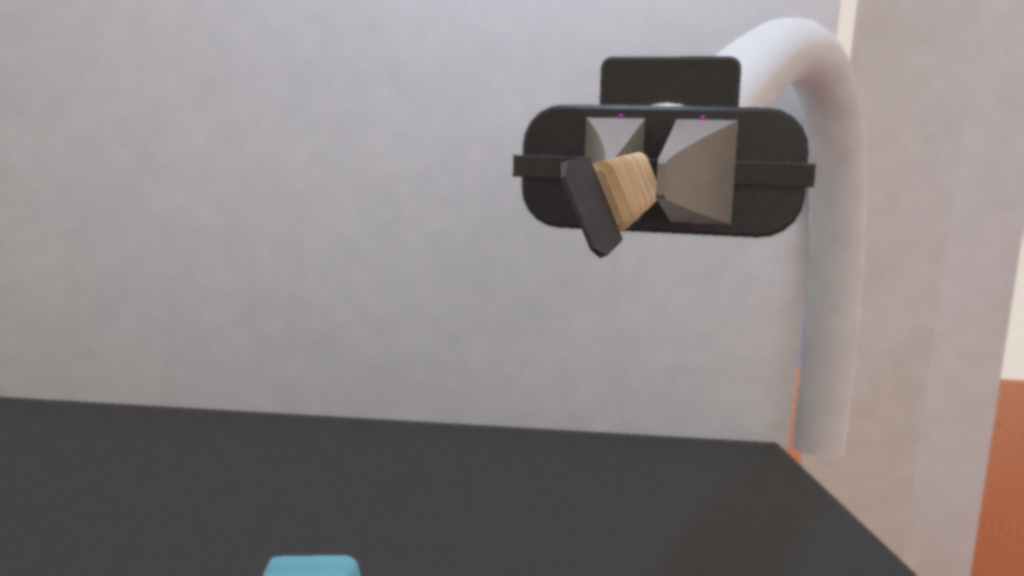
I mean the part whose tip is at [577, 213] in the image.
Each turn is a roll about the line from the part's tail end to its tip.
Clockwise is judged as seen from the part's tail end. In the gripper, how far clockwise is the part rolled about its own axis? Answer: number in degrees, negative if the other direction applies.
25
